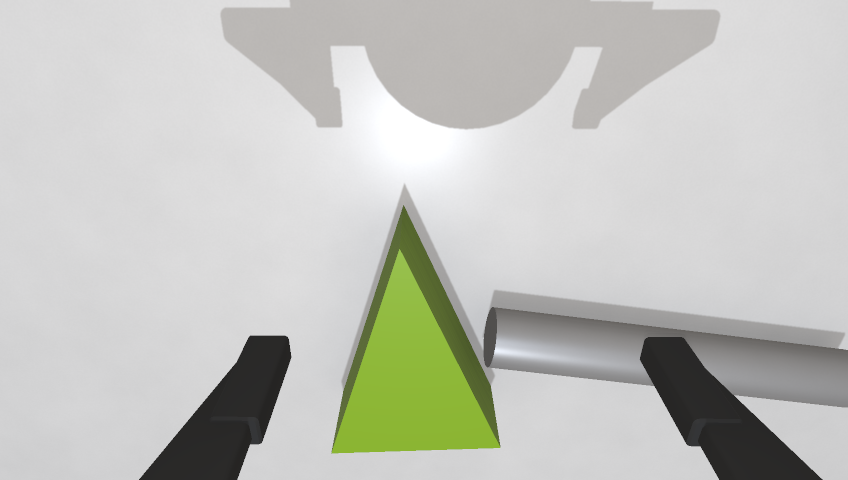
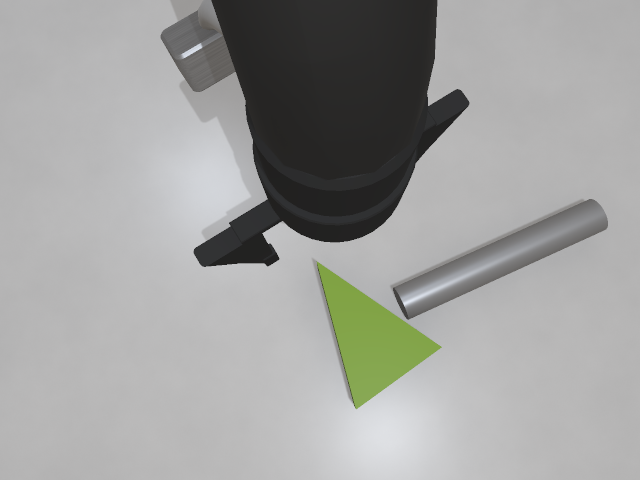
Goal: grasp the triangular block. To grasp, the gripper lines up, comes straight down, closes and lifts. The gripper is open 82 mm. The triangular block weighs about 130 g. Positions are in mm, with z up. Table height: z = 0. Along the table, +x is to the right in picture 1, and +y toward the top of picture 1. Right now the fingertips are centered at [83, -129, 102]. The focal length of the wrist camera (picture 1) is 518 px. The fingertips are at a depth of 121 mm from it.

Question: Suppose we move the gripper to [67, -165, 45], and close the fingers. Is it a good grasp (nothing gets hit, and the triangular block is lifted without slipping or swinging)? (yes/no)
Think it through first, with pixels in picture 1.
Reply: Open fingertips: [295, 323] and [520, 324]
Their height above the table: 45 mm
Way in: clear.
Between the pads: nothing. They close 6 mm short of it.
Answer: no

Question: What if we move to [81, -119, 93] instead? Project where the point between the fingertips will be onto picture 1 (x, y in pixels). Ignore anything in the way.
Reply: [459, 288]

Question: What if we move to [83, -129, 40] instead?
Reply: [453, 229]
